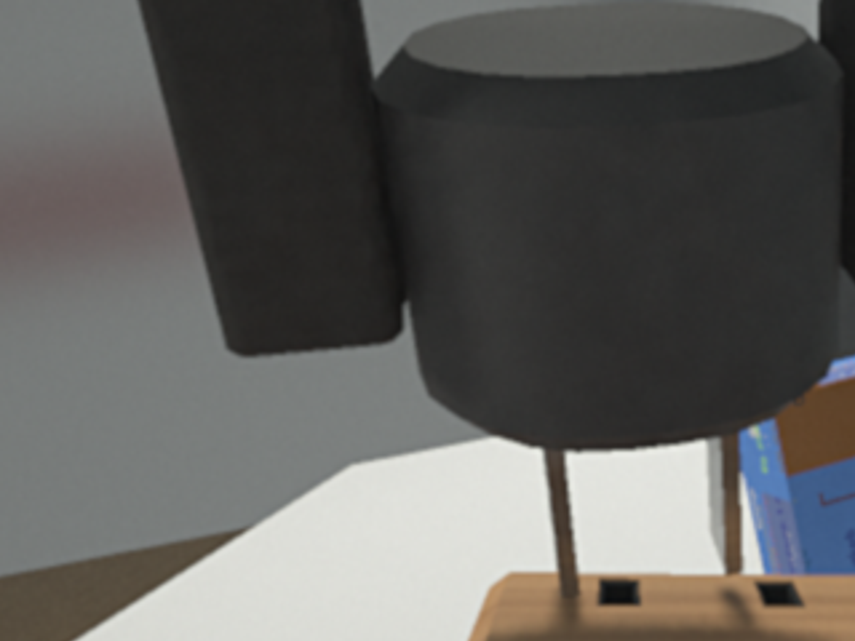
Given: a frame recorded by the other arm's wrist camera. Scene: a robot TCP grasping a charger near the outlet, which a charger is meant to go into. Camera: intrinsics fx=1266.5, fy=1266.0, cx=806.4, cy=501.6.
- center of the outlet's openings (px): [699, 592]
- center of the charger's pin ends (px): [648, 566]
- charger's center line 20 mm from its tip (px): [631, 334]
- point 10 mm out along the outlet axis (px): [703, 469]
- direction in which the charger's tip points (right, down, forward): [0.00, 0.85, 0.52]
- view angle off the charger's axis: 56°
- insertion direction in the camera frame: [-0.05, 0.98, 0.19]
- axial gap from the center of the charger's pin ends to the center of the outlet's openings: 0.0019 m
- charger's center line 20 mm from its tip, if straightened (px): [654, 312]
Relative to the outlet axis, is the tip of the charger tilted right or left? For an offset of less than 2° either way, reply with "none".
right
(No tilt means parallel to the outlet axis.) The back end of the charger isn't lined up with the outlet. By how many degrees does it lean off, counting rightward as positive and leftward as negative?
-4°
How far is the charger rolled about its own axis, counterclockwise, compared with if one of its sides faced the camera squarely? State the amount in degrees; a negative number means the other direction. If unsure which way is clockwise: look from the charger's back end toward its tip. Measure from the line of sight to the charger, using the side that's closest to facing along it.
6
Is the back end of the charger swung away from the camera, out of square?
No
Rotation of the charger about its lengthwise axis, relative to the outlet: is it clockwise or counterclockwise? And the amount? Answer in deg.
7° counterclockwise
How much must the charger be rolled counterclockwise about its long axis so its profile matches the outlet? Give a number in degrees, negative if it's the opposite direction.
-7
